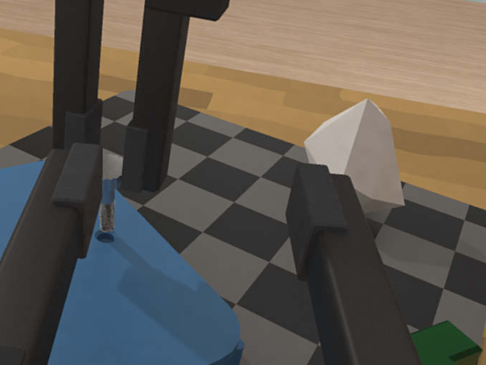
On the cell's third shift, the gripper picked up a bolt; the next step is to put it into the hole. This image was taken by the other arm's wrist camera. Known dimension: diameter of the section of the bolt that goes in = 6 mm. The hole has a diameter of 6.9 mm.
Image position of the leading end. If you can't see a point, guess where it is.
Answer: (107,227)
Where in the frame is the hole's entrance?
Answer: (106,235)
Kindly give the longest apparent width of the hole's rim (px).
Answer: 17 px
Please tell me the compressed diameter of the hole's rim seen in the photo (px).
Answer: 10 px
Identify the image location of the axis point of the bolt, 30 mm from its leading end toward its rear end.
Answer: (107,170)
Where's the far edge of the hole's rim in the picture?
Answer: (106,230)
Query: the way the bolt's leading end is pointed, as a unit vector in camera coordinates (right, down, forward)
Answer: [-0.04, 0.75, 0.66]
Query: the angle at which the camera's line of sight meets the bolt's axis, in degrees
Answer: 43 degrees
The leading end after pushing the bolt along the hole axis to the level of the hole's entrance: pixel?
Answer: (106,234)
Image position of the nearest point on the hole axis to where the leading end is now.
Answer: (106,228)
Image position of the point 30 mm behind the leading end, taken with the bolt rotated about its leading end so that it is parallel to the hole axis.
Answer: (111,161)
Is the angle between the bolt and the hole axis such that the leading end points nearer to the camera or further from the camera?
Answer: further
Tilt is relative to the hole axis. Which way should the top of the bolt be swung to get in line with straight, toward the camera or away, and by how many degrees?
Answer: Away from the camera, 11°
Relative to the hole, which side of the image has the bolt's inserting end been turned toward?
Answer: Right
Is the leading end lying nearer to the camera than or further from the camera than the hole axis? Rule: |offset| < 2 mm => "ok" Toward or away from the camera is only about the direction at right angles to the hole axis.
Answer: ok
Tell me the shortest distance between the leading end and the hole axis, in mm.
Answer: 0.8 mm
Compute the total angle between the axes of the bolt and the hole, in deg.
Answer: 12 degrees
